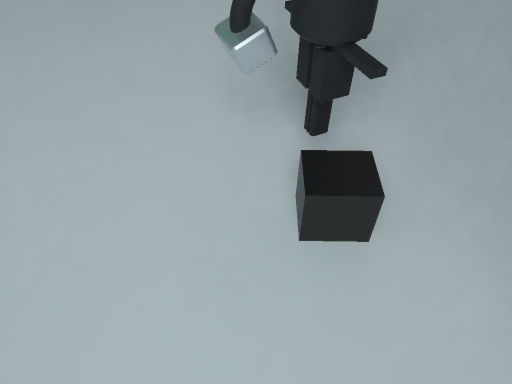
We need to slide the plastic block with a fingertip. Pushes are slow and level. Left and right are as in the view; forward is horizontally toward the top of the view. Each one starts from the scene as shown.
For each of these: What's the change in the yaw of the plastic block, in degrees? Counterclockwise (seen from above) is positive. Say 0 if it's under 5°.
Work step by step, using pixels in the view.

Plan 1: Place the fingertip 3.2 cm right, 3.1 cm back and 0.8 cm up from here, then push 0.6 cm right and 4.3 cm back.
Center of mass: [335, 196]
Path: [360, 145] to [379, 183]
Looking along the push, its line passes 2.9 cm left of the center of mass.
Pushing on the left turns it clockwise.
Answer: -42

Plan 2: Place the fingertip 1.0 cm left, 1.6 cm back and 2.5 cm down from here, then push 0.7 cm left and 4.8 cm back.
Center of mass: [335, 196]
Path: [302, 162] to [299, 202]
Looking along the push, its line passes 2.7 cm right of the center of mass.
Pushing on the right turns it counterclockwise.
Answer: 41

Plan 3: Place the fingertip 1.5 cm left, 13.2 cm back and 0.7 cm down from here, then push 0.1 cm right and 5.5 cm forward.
Center of mass: [335, 196]
Path: [312, 260] to [306, 198]
Looking along the push, its line passes 2.3 cm left of the center of mass.
Pushing on the left turns it clockwise.
Answer: -32
